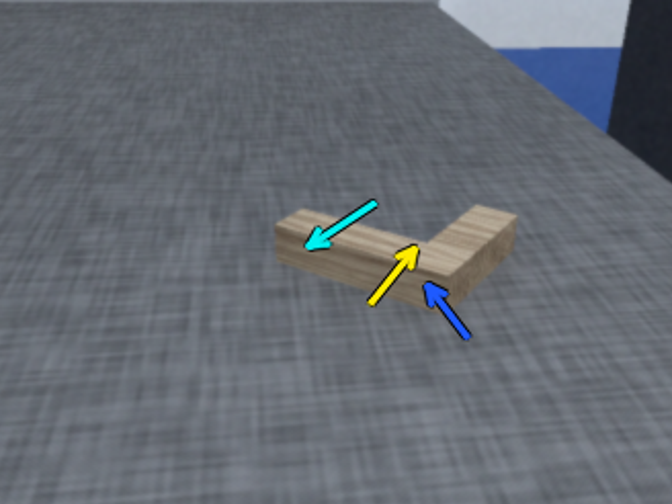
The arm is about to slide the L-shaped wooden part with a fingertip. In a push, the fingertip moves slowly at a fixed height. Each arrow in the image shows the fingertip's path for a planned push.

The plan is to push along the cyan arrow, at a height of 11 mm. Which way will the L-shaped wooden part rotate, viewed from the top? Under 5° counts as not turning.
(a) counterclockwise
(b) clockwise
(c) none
a
